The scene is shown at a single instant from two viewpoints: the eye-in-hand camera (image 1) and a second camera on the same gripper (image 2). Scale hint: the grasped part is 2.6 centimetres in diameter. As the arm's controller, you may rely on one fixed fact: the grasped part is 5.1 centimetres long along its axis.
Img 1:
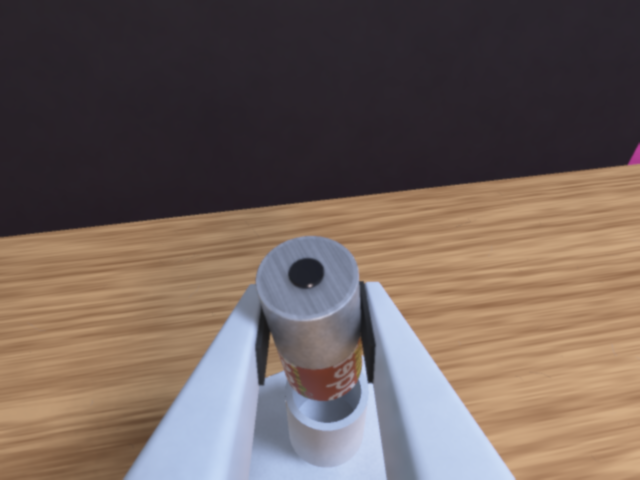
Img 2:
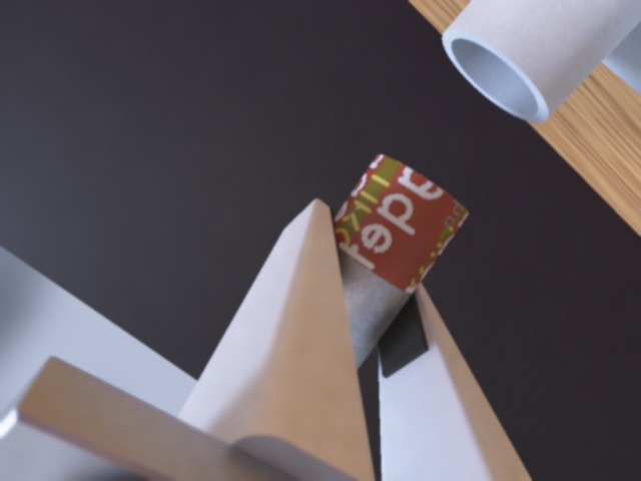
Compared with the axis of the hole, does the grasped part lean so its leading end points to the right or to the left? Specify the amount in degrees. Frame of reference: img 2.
Left, 8°
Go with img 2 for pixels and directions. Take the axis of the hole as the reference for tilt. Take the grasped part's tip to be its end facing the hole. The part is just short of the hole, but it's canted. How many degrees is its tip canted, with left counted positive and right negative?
+8°
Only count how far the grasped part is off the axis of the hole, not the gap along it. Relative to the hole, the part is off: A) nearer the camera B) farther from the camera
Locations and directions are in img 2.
A
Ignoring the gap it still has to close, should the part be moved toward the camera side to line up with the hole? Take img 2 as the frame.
No
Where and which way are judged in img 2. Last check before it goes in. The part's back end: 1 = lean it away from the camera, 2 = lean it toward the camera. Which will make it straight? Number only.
1
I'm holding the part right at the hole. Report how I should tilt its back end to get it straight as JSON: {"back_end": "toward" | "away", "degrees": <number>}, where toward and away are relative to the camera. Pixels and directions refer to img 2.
{"back_end": "away", "degrees": 4}
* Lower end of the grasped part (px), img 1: (323, 362)
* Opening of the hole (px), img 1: (326, 389)
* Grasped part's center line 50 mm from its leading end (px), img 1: (306, 274)
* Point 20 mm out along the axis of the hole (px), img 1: (327, 360)
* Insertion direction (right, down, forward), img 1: [0.00, 0.74, 0.68]
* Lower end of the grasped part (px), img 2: (422, 183)
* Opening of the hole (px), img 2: (492, 78)
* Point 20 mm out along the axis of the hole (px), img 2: (435, 141)
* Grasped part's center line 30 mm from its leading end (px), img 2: (352, 284)
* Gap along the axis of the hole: 30.1 mm
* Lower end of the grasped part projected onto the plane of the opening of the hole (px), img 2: (513, 84)
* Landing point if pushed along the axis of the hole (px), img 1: (322, 407)
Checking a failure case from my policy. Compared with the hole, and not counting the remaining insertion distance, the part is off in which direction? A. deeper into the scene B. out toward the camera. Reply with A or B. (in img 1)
B
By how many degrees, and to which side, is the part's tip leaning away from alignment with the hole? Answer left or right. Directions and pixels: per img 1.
5 degrees, right
